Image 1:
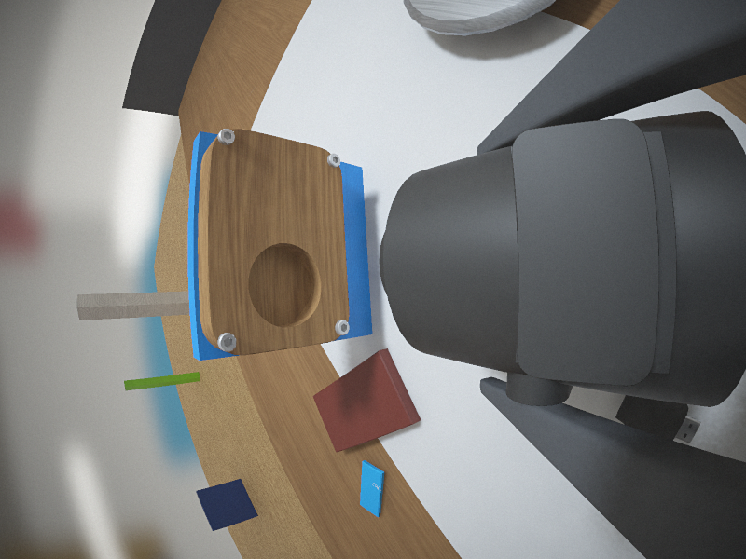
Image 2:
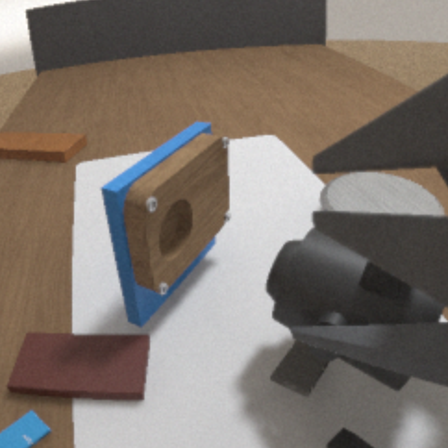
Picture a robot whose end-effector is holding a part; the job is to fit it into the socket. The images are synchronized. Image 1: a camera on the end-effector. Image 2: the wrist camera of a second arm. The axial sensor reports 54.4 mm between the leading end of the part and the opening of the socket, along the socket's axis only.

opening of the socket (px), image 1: (287, 285)
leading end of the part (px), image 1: (409, 262)
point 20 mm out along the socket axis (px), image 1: (316, 281)
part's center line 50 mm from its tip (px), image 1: (605, 259)
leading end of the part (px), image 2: (278, 266)
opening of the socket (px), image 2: (176, 229)
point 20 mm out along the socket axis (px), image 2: (211, 240)
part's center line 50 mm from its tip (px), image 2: (375, 309)
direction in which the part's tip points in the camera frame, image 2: [-0.80, -0.35, 0.49]
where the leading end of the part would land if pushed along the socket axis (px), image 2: (180, 237)
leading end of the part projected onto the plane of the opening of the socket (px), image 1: (301, 277)
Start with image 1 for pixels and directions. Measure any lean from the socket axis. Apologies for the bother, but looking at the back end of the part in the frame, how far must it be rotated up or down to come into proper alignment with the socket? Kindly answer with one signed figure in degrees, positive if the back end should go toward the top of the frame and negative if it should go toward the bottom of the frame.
+5°
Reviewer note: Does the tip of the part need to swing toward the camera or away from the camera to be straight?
The tip needs to swing 6° away from the camera.
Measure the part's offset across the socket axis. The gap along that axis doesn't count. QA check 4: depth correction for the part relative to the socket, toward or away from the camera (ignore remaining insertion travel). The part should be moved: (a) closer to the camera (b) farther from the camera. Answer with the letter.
a
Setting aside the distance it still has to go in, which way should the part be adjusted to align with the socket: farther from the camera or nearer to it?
Nearer
